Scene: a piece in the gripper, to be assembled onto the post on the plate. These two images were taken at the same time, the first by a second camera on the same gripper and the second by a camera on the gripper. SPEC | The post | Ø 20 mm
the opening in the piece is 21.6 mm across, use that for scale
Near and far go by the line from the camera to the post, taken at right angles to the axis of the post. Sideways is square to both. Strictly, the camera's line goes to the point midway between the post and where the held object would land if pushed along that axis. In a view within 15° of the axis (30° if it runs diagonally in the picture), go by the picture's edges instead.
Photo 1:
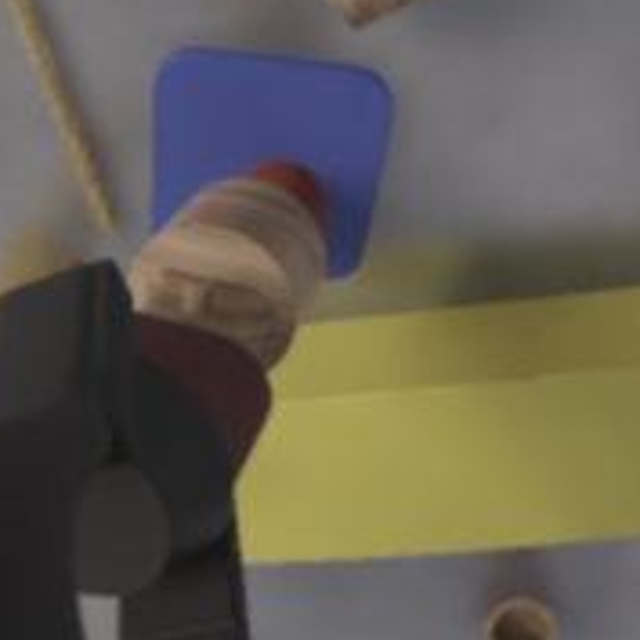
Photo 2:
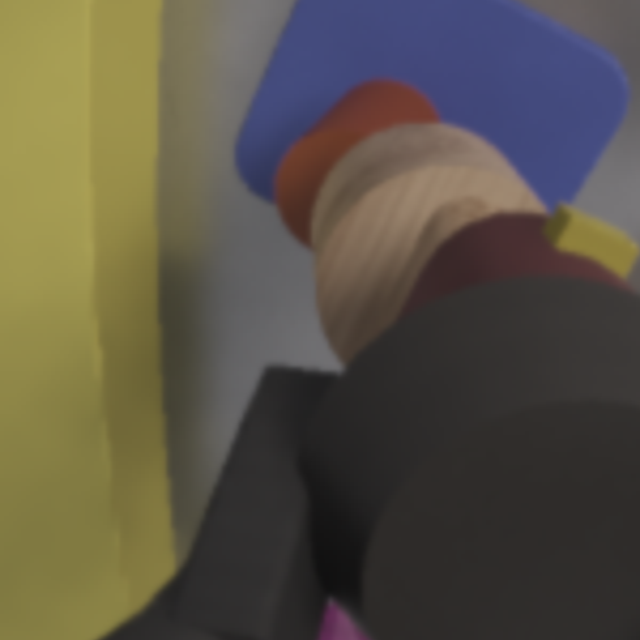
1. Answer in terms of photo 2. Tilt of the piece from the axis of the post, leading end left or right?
Left
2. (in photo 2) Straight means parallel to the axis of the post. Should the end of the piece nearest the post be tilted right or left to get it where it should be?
right
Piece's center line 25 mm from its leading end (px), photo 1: [206, 312]
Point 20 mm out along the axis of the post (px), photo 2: [300, 253]
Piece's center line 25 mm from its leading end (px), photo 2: [447, 296]
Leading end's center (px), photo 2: [420, 228]
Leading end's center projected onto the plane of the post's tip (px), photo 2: [431, 206]
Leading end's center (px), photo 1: [249, 252]
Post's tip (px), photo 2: [340, 196]
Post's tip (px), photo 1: [272, 277]
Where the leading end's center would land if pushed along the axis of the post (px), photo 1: [253, 226]
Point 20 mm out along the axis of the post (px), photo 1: [264, 347]
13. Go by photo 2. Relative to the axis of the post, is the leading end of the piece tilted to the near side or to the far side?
Far side
